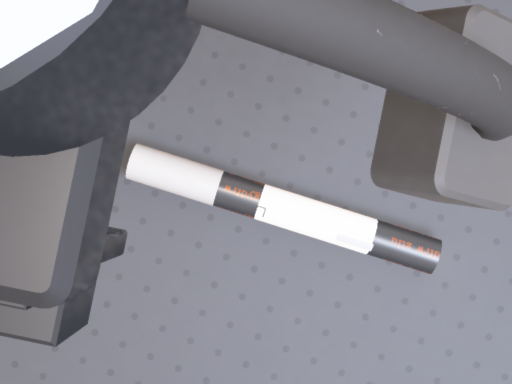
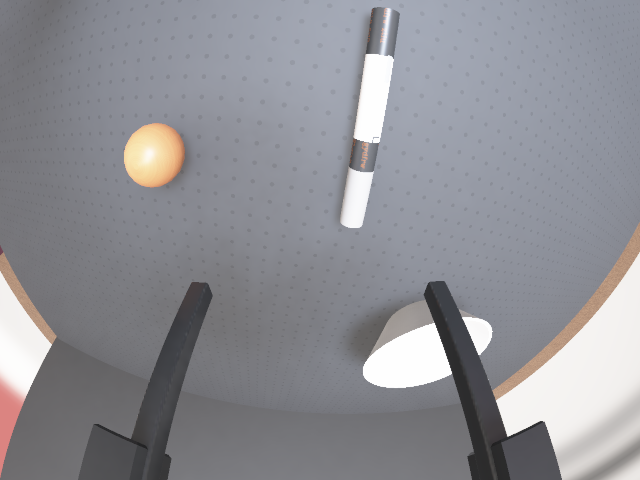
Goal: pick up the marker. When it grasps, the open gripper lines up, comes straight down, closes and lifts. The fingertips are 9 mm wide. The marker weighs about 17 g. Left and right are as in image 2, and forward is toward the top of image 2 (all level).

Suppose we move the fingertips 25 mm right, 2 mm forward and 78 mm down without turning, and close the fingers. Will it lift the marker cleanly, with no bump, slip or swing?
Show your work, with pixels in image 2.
Open fingertips: (282, 204) and (421, 205)
Their height above the table: 8 mm
Way in: clear.
The fingers overlap it by 8 mm from their tips.
Width at the pads: 16 mm
Once gripped, the pads press on it about 5° from head-on.
Weight: about 17 g
Center of mass: (369, 122), 56 mm horizontally from the middle of where it's gripped
The pads can hold that.
Answer: Yes
